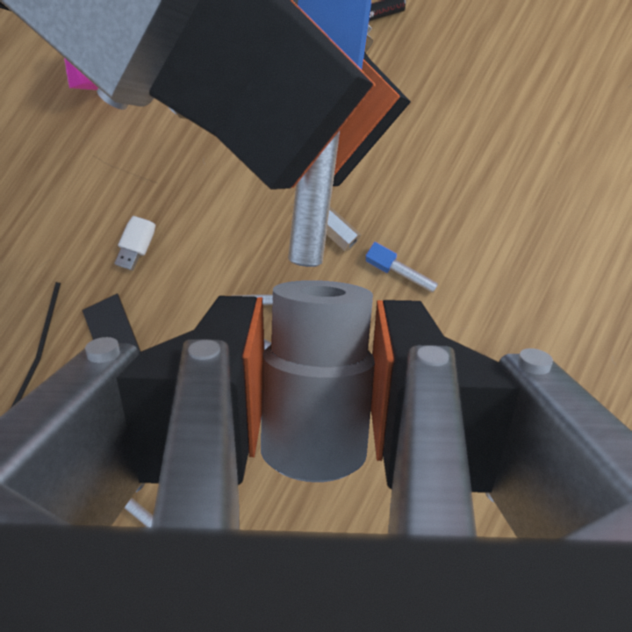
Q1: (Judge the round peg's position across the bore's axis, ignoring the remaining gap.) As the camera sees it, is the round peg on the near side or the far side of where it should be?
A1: the far side
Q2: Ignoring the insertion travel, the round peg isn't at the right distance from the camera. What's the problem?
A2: It's too far from the camera.
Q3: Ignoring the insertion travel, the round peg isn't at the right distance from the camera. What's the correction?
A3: Bring it closer to the camera.
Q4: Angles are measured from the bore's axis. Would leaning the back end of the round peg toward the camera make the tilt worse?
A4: Yes
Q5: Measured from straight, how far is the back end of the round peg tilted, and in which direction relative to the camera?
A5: 2°, toward the camera
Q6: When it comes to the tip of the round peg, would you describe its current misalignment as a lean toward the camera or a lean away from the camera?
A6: Away
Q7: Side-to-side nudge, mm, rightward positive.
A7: 4 mm
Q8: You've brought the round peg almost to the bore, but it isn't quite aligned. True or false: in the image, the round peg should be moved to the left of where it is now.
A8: False
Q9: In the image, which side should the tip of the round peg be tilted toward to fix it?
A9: Right
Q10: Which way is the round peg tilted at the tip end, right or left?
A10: Left
